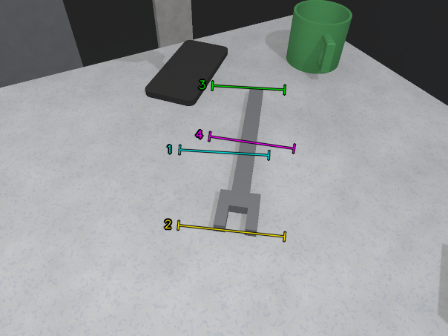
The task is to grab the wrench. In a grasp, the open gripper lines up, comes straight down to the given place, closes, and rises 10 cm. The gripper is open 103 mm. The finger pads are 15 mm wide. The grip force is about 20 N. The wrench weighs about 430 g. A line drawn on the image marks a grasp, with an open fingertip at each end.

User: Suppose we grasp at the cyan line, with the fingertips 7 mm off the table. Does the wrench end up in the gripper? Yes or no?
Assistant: Yes
